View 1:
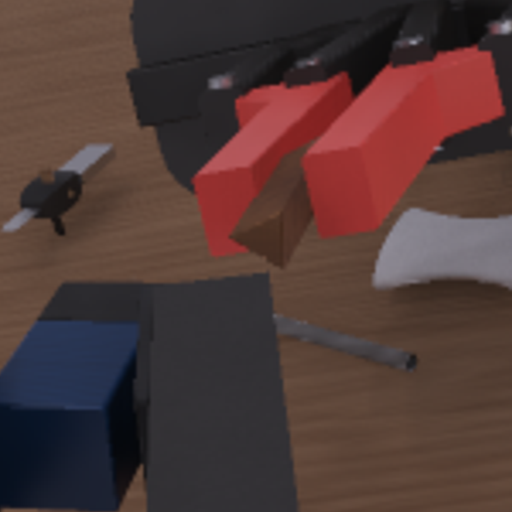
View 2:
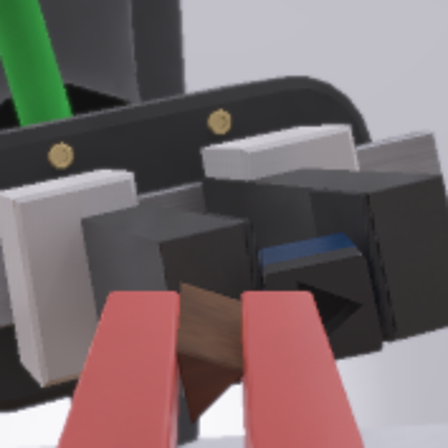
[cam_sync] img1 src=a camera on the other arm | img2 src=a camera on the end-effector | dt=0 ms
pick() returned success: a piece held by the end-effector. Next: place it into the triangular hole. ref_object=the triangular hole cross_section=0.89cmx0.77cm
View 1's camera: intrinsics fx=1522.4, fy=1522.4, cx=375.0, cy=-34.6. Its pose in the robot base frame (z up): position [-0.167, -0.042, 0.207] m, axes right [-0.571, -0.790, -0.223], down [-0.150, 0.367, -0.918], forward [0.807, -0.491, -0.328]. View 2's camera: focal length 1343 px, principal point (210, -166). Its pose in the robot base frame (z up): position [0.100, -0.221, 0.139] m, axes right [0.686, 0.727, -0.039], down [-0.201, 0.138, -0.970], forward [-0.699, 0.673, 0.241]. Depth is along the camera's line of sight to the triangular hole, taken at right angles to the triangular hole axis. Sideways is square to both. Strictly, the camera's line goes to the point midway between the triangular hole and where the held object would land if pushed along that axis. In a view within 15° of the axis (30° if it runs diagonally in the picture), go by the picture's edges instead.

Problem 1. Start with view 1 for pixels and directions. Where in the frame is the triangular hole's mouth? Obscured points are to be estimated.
(122, 329)

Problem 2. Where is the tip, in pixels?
(264, 240)

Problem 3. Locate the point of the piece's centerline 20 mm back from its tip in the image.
(300, 178)

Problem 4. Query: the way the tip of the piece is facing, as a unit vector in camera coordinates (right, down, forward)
[-0.17, 0.23, -0.96]

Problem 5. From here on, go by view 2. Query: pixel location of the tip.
(206, 310)

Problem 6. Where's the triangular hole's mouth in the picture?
(323, 312)

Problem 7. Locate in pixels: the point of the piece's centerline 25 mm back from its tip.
(205, 373)

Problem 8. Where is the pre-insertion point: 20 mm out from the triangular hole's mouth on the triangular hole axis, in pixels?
(337, 344)

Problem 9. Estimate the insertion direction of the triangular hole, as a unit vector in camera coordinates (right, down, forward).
[0.00, 0.17, 0.98]

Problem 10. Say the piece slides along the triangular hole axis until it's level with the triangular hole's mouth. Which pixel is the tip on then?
(207, 293)

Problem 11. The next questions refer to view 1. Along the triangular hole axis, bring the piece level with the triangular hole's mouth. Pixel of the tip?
(240, 291)

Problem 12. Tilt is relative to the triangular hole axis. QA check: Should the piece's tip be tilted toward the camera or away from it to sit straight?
The tip should be tilted 3.1° away from the camera.

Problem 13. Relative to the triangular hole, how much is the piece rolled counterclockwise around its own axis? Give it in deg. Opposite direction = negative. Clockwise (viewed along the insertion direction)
1.9

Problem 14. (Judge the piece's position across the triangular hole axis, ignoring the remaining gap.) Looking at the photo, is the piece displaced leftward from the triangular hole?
No

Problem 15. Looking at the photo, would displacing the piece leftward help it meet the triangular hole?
Yes

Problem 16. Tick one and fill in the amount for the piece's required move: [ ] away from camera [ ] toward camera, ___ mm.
Away from camera, 11 mm

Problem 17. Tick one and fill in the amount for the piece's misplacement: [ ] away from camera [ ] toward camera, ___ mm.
Toward camera, 11 mm

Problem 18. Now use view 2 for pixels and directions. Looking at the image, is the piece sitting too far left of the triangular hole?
Yes
